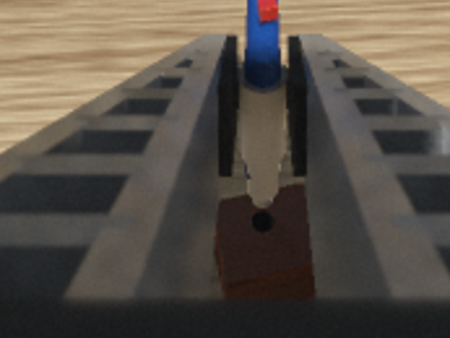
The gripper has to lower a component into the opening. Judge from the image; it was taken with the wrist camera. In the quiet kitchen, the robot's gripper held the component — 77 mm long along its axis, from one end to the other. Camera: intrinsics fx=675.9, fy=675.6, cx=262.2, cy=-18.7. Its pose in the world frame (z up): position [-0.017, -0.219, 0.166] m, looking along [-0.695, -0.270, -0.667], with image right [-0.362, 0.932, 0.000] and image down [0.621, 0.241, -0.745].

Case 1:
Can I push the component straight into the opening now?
Yes. It's lined up and straight, so push it straight in.
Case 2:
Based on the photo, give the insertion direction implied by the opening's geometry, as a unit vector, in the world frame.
[0.00, 0.00, -1.00]
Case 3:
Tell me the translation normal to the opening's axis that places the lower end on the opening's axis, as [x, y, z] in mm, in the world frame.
[0.0, 0.0, 0.0]
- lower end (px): [262, 199]
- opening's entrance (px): [262, 221]
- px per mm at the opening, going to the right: 4.3
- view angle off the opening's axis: 29°
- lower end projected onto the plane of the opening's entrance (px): [262, 221]
